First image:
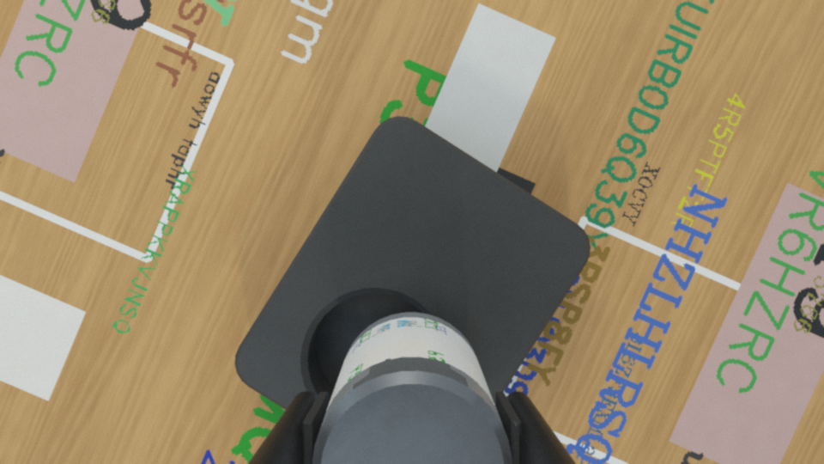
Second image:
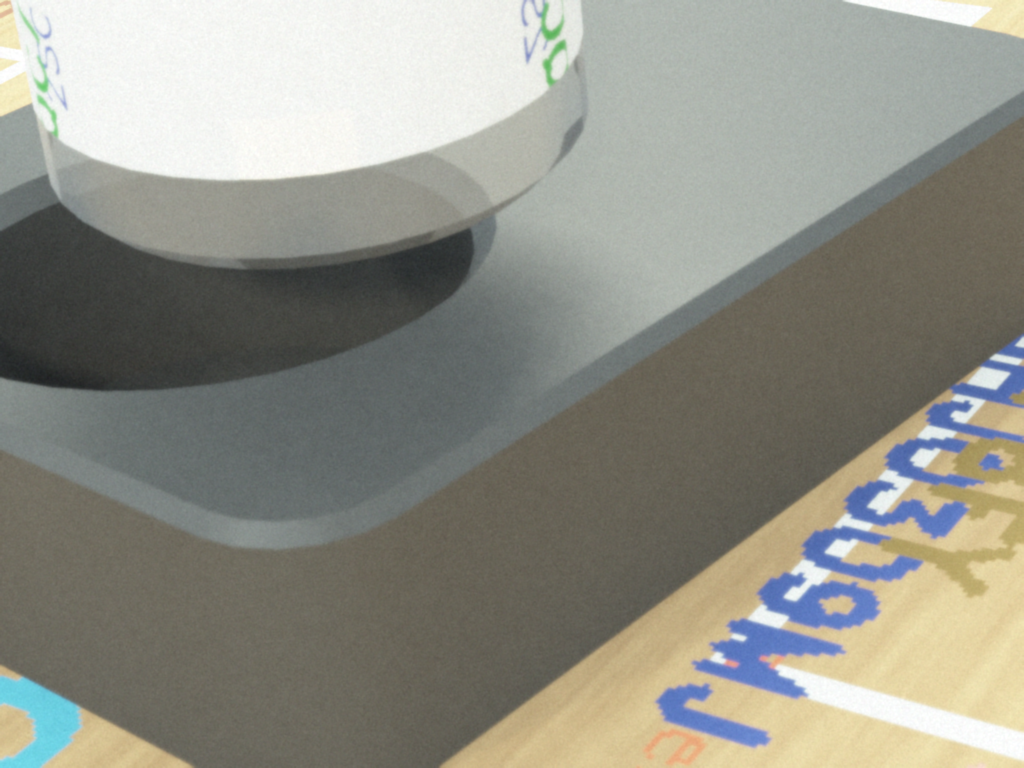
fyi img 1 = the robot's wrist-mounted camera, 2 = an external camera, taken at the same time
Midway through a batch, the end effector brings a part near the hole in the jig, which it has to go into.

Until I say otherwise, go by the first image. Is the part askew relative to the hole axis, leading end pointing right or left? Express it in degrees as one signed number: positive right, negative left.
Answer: -1

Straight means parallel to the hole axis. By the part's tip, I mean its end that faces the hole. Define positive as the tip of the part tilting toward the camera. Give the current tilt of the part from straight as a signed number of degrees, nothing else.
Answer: 3

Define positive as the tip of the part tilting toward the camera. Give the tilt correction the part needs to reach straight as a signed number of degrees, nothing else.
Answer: -3

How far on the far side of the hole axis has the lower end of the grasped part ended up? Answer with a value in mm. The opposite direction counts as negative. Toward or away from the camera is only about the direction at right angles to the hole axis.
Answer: 1.1
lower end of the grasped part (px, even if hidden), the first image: x=411, y=378
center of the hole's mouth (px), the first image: x=374, y=361
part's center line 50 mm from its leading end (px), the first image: x=412, y=460
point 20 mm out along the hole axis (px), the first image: x=370, y=380
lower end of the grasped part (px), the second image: x=321, y=148
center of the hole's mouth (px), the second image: x=203, y=247
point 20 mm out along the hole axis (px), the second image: x=165, y=15
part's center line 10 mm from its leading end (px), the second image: x=304, y=30
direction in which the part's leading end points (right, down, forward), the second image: [0.09, 0.85, 0.52]
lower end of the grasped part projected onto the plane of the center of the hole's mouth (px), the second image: x=336, y=259
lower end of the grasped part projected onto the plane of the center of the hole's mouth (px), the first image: x=410, y=369

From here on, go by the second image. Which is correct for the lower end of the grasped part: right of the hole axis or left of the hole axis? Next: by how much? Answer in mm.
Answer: right, 10.5 mm

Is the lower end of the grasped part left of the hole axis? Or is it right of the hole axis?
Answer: right
